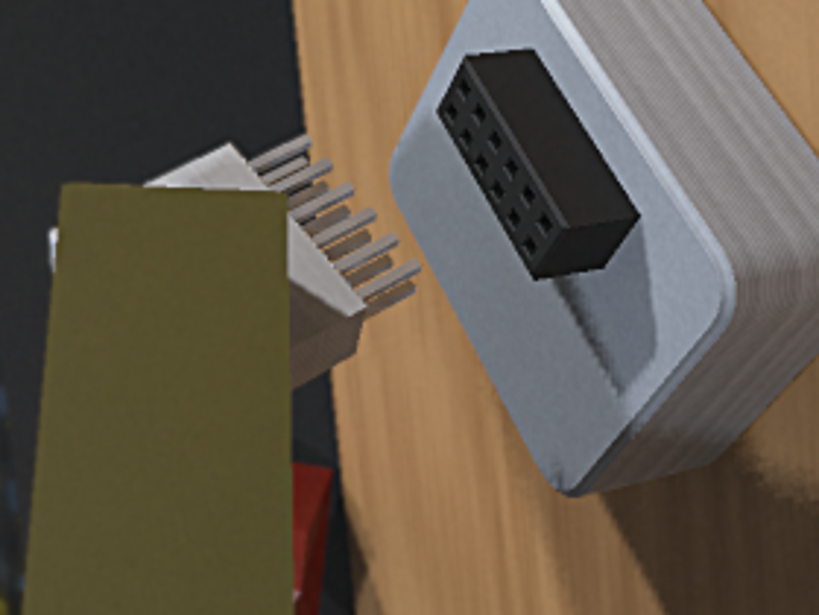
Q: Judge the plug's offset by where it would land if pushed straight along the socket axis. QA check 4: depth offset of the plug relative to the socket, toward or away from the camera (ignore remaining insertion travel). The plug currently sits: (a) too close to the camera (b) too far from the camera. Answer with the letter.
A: b
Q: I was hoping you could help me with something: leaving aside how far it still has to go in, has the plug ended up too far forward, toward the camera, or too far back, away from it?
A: back
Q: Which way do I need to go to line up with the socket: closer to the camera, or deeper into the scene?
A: Closer to the camera.
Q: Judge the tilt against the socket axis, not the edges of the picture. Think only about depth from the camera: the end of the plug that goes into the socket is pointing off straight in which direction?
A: Toward the camera
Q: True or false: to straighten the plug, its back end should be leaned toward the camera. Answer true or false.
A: true
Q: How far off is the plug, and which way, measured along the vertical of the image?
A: 2.5 mm toward the bottom
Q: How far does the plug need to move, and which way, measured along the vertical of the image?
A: 2.5 mm toward the top
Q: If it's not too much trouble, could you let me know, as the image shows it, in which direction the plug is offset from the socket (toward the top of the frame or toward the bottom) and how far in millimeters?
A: Toward the bottom of the frame, 2.5 mm
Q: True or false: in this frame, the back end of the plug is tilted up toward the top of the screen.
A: False
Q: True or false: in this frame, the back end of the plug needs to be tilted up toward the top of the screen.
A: True
